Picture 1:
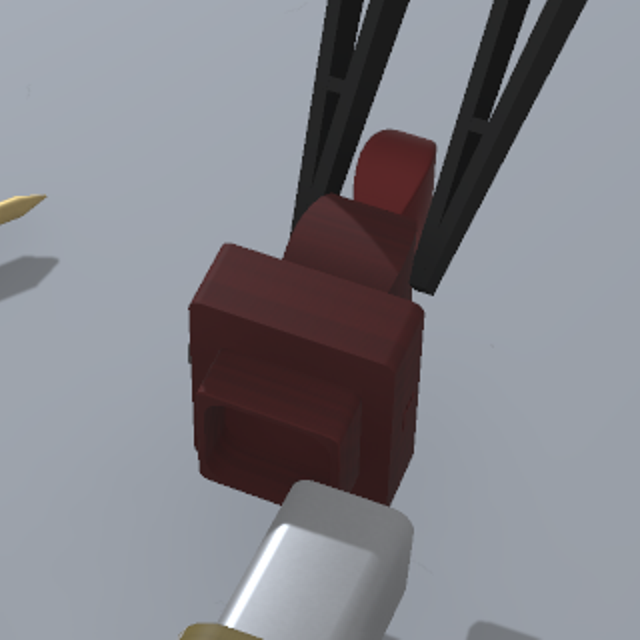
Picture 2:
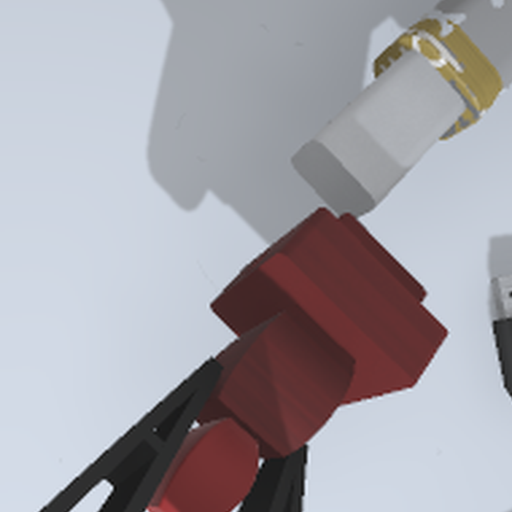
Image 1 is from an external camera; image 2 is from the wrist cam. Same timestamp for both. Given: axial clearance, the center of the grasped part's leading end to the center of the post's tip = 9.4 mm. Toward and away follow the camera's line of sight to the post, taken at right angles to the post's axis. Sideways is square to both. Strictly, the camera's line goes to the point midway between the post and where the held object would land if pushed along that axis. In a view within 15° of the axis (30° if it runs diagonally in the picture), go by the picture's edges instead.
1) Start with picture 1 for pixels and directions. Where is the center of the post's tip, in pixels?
(348, 539)
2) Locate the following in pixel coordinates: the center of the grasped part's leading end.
(266, 459)
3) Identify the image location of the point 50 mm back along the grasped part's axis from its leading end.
(379, 232)
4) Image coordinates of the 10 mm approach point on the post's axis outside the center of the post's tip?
(371, 496)
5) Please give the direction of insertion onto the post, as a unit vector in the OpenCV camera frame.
[-0.42, 0.56, -0.72]
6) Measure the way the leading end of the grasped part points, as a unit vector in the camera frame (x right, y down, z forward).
[-0.42, 0.70, -0.59]
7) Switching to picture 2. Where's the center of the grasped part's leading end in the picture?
(361, 268)
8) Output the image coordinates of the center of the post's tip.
(331, 182)
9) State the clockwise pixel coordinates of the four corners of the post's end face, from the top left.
(287, 161), (315, 135), (380, 205), (346, 224)
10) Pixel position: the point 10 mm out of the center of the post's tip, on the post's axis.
(301, 213)
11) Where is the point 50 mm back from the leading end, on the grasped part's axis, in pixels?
(218, 448)
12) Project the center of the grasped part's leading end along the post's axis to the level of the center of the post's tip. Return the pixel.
(387, 238)
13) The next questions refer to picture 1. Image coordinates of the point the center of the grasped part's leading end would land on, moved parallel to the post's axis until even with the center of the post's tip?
(244, 499)
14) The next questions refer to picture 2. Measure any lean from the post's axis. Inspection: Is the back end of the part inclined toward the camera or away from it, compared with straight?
The back end is inclined 11° toward the camera.
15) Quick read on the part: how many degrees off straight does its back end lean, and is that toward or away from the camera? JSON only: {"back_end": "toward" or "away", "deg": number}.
{"back_end": "toward", "deg": 11}
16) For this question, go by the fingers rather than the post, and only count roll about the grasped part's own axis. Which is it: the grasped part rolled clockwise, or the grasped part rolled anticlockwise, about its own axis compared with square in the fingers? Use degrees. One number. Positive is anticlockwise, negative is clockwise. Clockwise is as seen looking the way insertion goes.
+1
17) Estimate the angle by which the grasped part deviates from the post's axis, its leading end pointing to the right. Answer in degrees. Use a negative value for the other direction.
-1
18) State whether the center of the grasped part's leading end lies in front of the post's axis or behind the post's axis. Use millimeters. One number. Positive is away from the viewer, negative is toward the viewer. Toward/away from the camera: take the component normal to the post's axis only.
+1
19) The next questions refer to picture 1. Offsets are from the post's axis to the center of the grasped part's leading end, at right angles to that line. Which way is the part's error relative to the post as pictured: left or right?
Left
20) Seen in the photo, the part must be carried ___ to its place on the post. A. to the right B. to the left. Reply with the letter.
A
